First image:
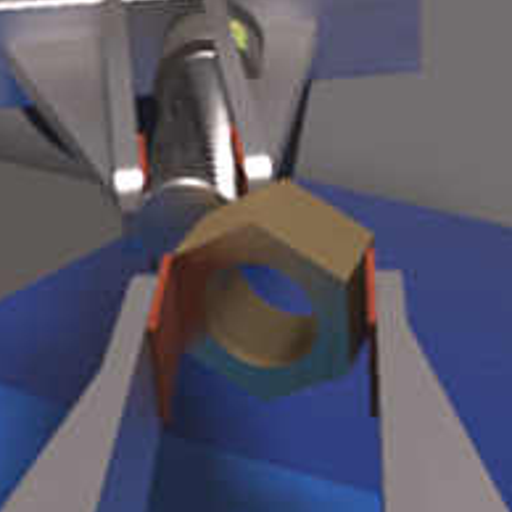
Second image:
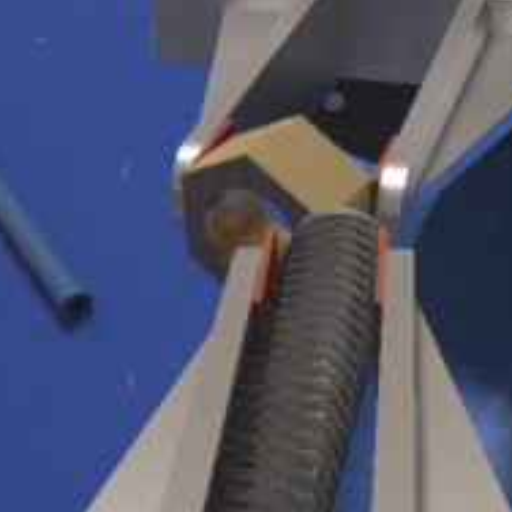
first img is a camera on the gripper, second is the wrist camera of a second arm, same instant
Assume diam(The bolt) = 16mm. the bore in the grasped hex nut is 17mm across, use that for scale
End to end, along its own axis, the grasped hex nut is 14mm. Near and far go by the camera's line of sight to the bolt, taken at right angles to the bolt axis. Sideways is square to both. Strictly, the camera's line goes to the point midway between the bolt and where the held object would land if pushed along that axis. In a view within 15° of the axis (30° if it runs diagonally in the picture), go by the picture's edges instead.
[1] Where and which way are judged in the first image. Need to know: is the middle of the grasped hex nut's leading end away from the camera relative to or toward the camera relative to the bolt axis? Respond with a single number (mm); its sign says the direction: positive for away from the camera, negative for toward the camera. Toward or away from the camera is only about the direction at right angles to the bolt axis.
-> 2.2
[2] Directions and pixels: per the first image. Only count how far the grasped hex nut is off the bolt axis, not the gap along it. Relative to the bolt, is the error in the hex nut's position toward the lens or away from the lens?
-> Away from the lens
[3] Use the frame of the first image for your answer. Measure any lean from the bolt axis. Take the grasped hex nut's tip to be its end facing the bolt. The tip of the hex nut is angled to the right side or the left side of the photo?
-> It is angled to the right side.
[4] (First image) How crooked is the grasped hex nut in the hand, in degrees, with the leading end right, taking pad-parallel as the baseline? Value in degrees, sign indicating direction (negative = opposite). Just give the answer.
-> 18
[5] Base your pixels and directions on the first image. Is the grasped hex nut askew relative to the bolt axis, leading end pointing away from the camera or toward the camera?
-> Toward
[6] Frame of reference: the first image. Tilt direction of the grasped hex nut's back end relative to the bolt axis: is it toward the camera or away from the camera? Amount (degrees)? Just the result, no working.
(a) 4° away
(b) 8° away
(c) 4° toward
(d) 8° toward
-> a
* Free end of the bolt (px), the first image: (187, 227)
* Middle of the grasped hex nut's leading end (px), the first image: (292, 266)
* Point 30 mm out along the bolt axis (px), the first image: (170, 336)
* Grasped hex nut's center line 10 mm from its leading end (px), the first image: (268, 302)
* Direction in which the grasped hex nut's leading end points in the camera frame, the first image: [0.26, -0.42, 0.87]
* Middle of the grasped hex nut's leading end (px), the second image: (251, 239)
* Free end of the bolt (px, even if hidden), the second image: (345, 251)
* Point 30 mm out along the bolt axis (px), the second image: (382, 144)
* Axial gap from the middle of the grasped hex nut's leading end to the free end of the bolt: 6.4 mm
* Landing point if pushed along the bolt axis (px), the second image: (239, 264)
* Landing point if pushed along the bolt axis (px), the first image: (292, 245)
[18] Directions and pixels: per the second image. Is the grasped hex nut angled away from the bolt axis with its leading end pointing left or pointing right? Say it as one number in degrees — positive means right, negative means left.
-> -20
